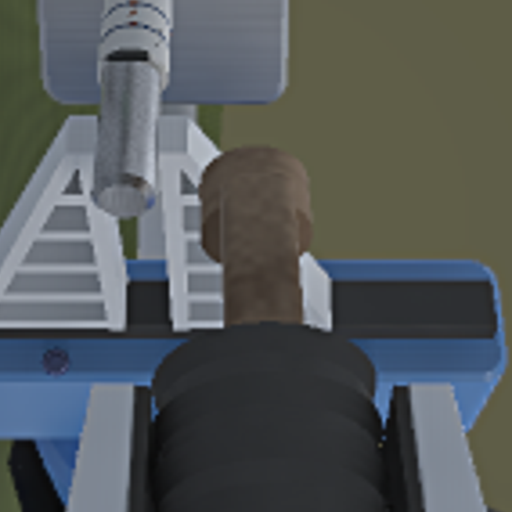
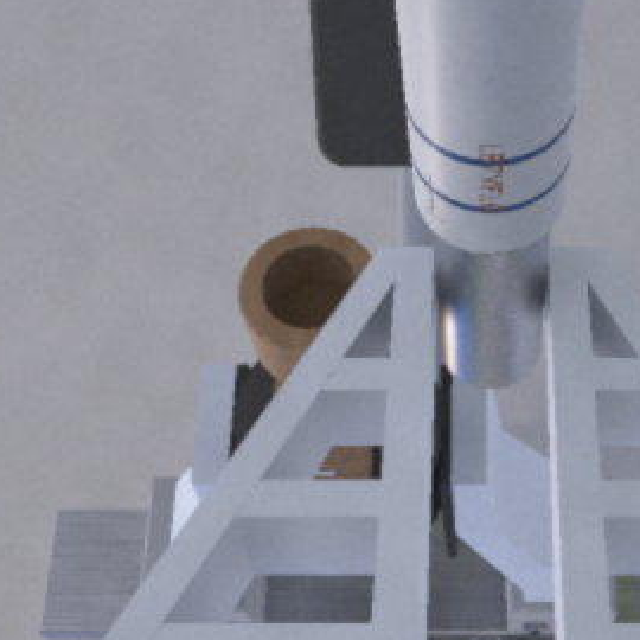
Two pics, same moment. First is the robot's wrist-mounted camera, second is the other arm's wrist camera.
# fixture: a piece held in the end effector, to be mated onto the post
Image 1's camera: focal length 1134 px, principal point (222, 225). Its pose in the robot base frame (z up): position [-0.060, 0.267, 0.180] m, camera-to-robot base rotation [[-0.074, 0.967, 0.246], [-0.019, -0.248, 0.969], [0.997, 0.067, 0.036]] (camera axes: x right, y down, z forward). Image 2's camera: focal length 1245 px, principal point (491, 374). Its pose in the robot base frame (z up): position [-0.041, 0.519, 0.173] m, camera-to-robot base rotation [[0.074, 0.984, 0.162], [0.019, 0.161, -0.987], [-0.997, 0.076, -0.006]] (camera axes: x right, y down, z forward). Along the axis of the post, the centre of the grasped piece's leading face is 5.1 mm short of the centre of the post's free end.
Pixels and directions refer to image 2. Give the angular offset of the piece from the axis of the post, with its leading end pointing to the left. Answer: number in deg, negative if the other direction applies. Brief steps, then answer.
Leading end at (309, 286)
50 mm back along its center line: (353, 473)
If it were straight, that would be at (360, 474)
The difference has a component of 7.2 px to the left
At about 7.77 px/mm, that's 7.2 / 7.77 = 0.9 mm
Its rear end leans asin(0.9 / 50) = 1° that way, so its leading end points to the right
So: -1

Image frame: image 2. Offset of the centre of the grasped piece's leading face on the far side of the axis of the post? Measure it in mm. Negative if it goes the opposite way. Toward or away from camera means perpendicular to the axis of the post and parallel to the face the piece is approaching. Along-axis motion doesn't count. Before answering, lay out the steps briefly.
Image 2: leading end at (309, 286), post at (491, 349)
Image 1: leading end at (253, 182), post at (122, 201)
Let g be the gap along the axis, d the offset away from image 2's camera, and s the offset to the right in image 2
s ≈ -15.2 mm
In image 2 it looks -5.8 mm out along the axis: 0.44 g - 0.89 d - 0.14 s = -5.8
In image 1 it looks -3.6 mm out along the axis: 0.74 g - 0.67 d - 0.03 s = -3.6
Solving: g = 4.7 mm, d = 11.2 mm
So: 11.2

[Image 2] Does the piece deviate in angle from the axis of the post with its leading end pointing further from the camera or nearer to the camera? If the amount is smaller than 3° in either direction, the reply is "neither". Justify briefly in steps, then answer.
Leading end at (309, 286)
50 mm back along its center line: (353, 473)
If it were straight, that would be at (360, 474)
The difference has a component of 1.3 px further from the camera
At about 7.22 px/mm, that's 1.3 / 7.22 = 0.2 mm
Its rear end leans asin(0.2 / 50) = 0° that way
So: neither
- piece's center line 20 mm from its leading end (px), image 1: (260, 313)
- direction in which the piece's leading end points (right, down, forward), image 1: [-0.02, -0.75, 0.66]
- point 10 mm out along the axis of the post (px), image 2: (491, 396)
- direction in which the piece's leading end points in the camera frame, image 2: [0.02, -0.42, -0.91]
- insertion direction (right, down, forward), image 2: [0.00, -0.42, -0.91]
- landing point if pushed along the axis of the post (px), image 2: (301, 258)
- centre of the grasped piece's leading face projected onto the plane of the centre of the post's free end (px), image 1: (252, 153)

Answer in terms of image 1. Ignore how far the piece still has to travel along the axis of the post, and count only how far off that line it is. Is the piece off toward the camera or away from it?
toward
